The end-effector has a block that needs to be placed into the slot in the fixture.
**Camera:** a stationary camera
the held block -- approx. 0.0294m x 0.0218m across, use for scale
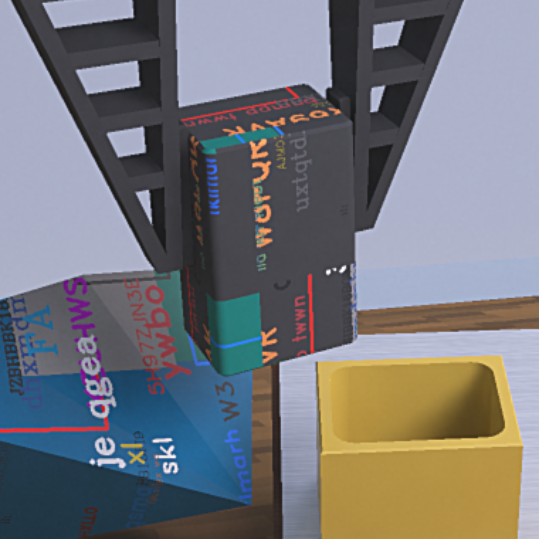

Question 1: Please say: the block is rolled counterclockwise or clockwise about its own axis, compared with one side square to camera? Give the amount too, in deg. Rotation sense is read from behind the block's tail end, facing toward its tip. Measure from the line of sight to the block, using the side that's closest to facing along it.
21° counterclockwise

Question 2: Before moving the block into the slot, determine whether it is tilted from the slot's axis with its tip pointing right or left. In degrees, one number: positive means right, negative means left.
1

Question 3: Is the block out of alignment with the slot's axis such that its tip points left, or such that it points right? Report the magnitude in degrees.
1° right

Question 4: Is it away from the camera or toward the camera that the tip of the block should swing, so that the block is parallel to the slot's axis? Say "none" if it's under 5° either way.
none

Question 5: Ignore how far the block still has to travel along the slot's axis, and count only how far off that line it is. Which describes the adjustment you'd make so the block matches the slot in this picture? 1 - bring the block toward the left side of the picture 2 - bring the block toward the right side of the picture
2

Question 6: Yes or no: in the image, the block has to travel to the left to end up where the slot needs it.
No

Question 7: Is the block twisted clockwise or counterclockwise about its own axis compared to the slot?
Counterclockwise

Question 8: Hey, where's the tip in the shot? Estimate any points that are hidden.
[270, 335]

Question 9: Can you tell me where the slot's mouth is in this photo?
[415, 400]

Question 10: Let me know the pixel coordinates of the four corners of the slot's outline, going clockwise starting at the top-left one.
[328, 367], [491, 361], [508, 436], [333, 444]

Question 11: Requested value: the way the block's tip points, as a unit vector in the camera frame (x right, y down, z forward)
[-0.02, 0.89, 0.46]

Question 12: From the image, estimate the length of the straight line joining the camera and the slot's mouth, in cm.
33.5 cm

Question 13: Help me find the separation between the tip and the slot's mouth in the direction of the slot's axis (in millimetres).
15.8
